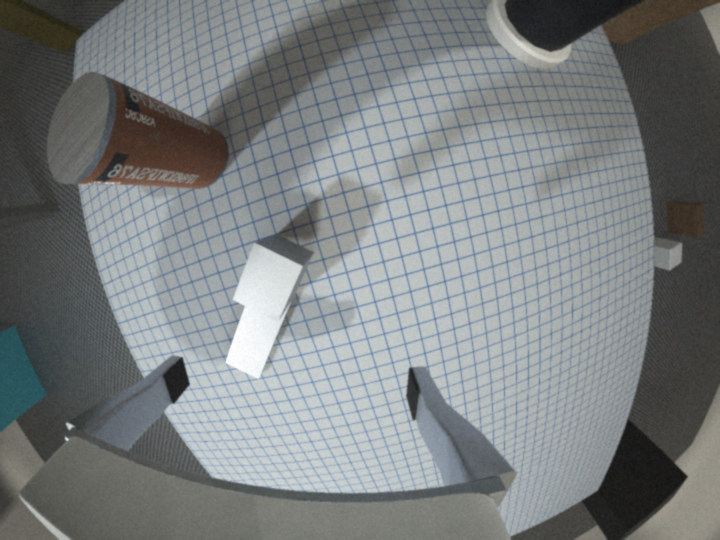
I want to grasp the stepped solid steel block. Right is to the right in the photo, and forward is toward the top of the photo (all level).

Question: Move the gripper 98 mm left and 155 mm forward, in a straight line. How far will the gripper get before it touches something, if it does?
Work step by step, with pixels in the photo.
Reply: Path of the gripper's tip: (288, 381) to (107, 69)
Height above the table: 117 mm to 117 mm
After 103 mm, a finger hits the can at (60, 182).
Answer: About 103 mm
